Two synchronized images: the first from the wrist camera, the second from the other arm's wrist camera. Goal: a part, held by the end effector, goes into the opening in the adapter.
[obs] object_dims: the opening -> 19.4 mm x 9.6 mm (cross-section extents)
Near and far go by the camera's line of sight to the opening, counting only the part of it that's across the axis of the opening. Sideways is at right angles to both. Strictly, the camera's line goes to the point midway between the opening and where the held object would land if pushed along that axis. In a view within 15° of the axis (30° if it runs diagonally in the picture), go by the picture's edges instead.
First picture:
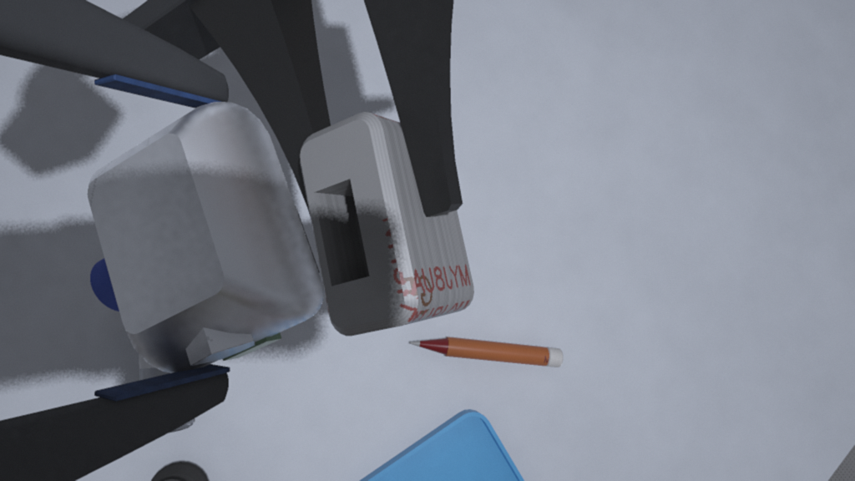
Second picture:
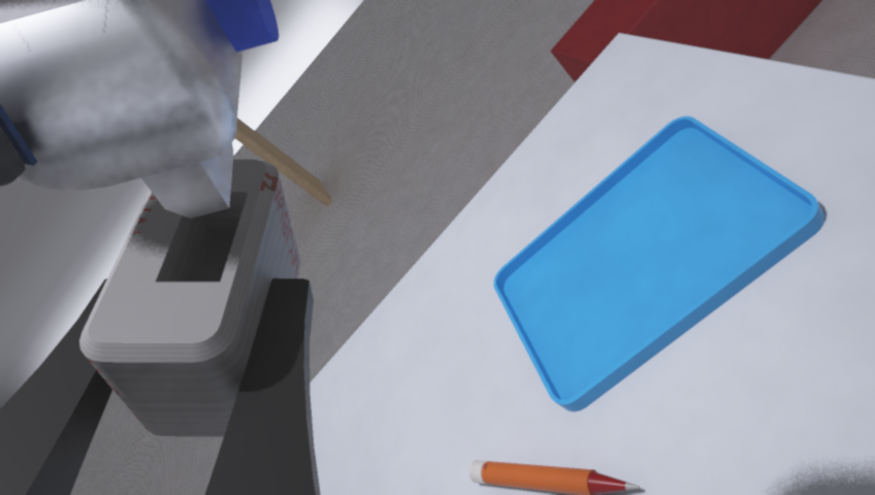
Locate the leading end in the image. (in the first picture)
[295, 245]
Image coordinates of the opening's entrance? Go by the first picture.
[340, 233]
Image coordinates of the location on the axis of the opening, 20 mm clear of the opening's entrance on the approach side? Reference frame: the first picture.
[262, 232]
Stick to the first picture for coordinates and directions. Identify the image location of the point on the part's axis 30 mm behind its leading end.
[168, 235]
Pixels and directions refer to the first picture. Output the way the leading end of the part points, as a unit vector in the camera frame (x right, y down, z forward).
[0.33, 0.06, 0.94]
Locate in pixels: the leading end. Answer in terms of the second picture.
[213, 183]
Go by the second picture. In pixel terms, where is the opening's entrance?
[204, 233]
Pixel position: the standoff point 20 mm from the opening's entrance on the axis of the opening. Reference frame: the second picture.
[161, 131]
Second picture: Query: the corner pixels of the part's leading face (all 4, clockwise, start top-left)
[198, 161], [233, 151], [229, 208], [190, 218]
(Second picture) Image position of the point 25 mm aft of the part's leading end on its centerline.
[113, 29]
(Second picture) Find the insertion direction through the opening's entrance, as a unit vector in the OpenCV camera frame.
[0.00, 0.66, 0.75]
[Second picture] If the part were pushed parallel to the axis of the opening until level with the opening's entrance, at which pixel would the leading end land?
[229, 226]
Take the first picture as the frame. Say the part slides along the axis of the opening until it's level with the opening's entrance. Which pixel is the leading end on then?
[328, 245]
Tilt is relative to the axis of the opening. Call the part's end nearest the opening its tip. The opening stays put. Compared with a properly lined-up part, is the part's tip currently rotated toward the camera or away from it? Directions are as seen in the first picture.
The tip is rotated 10° away from the camera.
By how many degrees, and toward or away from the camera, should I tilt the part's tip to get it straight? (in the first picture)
10 degrees, toward the camera.
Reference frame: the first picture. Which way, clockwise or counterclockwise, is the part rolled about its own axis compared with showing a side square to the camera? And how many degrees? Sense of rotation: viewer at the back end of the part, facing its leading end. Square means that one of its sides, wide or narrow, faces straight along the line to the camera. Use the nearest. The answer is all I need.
Counterclockwise, 28°
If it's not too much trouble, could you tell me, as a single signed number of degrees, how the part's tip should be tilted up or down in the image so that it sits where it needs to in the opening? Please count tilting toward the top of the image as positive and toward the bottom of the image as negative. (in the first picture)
+3°
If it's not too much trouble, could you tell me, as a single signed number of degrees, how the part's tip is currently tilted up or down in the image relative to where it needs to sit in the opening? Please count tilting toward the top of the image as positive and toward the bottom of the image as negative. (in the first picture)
-3°
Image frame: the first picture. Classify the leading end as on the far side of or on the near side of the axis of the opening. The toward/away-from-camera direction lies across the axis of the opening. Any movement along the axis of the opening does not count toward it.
Far side
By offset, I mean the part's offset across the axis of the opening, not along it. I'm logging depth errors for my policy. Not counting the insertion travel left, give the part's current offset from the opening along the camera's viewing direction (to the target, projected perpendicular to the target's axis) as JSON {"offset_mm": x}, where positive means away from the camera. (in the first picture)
{"offset_mm": 3}
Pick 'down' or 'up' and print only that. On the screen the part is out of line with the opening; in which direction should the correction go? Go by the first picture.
up
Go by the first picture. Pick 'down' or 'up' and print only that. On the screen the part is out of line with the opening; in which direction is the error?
down
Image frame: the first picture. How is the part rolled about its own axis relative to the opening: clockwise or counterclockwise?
Counterclockwise
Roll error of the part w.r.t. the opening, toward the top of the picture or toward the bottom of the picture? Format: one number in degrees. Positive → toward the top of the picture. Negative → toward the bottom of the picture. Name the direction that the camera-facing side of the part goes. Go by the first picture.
11
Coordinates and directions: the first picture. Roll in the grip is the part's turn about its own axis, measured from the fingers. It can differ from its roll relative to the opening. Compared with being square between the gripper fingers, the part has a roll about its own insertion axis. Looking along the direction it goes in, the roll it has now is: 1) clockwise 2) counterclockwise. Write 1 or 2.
2
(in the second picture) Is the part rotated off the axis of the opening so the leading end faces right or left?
Right
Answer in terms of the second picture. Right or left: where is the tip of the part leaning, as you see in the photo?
right
